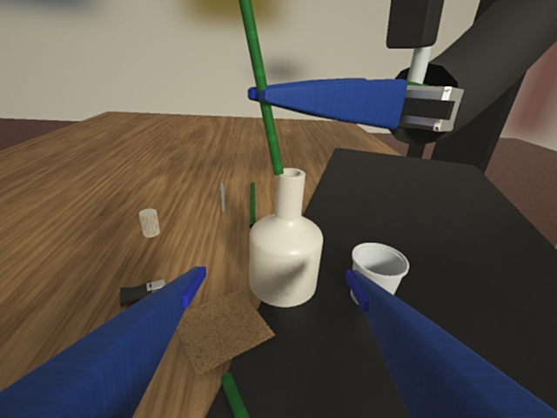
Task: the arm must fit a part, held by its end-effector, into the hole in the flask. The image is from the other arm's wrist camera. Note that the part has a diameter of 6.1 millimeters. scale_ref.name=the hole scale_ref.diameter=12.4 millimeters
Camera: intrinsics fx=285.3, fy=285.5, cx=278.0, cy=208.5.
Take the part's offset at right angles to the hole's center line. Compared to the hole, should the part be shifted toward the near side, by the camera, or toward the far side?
Toward the far side, 10 mm.
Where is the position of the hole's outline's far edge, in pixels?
[291, 169]
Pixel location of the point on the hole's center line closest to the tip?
[291, 168]
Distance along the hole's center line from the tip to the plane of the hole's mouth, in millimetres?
3 mm
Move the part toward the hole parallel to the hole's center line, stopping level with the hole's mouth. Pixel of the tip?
[278, 177]
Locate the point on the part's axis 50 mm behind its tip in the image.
[262, 87]
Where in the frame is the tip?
[278, 173]
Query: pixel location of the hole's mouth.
[291, 172]
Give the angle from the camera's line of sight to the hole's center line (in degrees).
69.5°
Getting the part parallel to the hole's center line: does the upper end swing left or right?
Right
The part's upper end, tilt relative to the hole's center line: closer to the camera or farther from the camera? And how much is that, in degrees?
Farther, 3.0°
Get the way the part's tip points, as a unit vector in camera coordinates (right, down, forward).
[0.19, 0.90, 0.40]
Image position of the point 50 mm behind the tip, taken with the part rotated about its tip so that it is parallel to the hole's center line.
[284, 86]
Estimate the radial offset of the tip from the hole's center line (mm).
13 mm
